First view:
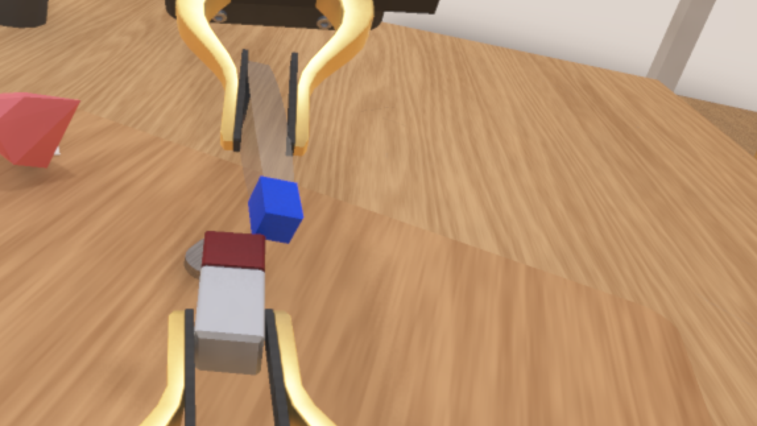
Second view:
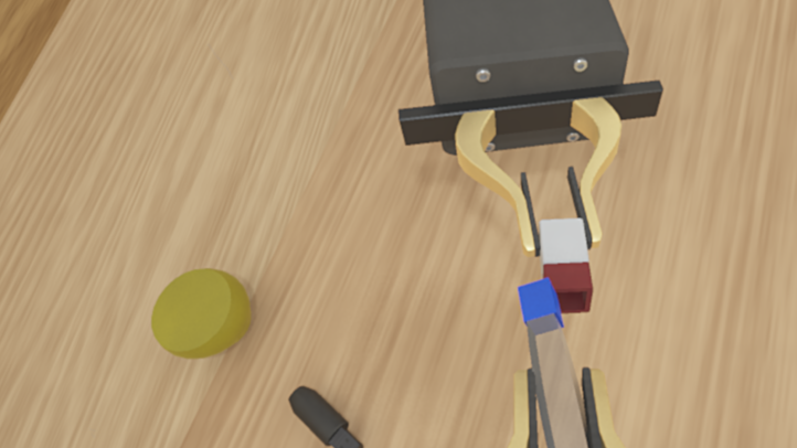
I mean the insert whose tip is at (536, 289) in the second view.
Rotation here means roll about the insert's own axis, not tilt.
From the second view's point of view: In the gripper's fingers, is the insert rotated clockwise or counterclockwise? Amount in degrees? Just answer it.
Counterclockwise, 16.0 degrees
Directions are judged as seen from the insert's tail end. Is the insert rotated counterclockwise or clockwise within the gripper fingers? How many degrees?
Counterclockwise, 16.0 degrees
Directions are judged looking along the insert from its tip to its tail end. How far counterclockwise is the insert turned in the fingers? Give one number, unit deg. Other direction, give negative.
-16.0
